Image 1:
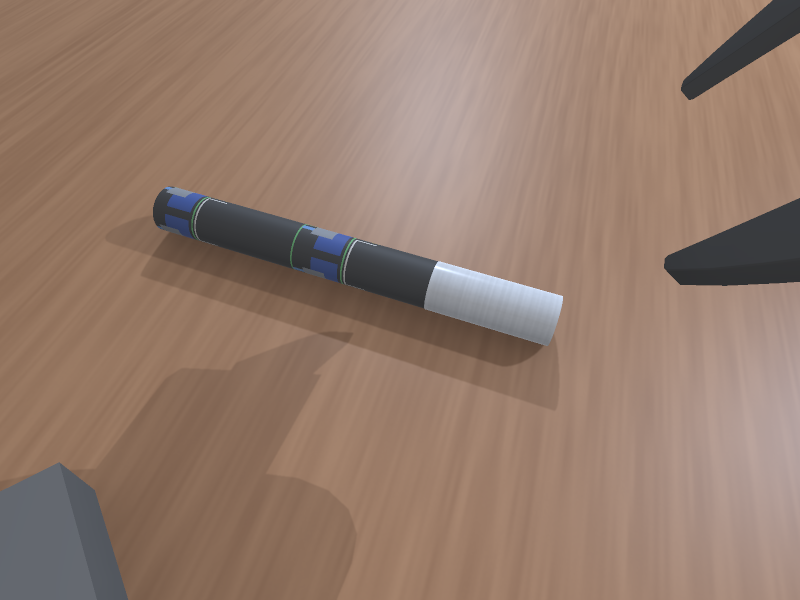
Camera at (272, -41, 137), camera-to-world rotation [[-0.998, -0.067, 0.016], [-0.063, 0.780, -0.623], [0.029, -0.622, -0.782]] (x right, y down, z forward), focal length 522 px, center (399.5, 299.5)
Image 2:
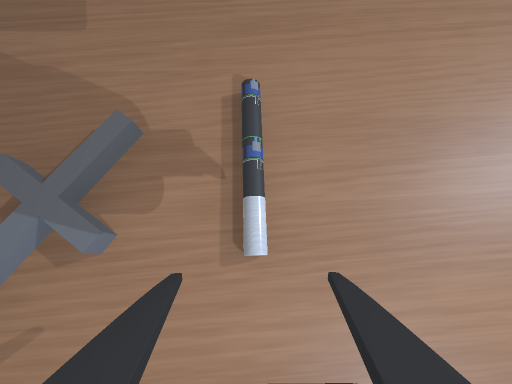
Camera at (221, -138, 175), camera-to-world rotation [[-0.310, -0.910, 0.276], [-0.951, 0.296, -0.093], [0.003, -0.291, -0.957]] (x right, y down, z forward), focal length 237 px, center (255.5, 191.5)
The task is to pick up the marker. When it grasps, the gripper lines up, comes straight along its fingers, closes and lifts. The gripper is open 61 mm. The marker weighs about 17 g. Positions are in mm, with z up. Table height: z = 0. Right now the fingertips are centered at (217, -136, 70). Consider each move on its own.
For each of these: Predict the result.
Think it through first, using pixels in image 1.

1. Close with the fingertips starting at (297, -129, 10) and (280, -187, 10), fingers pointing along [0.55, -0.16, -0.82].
Open fingertips: (323, 330) and (393, 202)
Their height above the table: 10 mm
Way in: clear.
The fingers overlap it by 8 mm from their tips.
Width at the pads: 15 mm
Once gripped, the pads press on it about 15° from head-on.
Weight: about 17 g
Center of mass: (347, 260)
The pads can hold that.
Answer: It's held firmly, and lifts cleanly.

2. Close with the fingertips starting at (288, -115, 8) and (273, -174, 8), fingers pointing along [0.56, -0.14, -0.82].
Open fingertips: (347, 377) and (409, 233)
Their height above the table: 8 mm
Way in: clear.
The fingers overlap it by 11 mm from their tips.
Width at the pads: 15 mm
Once gripped, the pads press on it about 10° from head-on.
Weight: about 17 g
Center of mass: (347, 260)
The pads can hold that.
Answer: It's held firmly, and lifts cleanly.

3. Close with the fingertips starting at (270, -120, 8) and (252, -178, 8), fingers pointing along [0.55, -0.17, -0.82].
Open fingertips: (410, 365) and (470, 228)
Their height above the table: 8 mm
Way in: clear.
The fingers overlap it by 11 mm from their tips.
Width at the pads: 15 mm
Once gripped, the pads press on it head-on.
Weight: about 17 g
Center of mass: (347, 260)
The pads can hold that.
Answer: It's held firmly, and lifts cleanly.
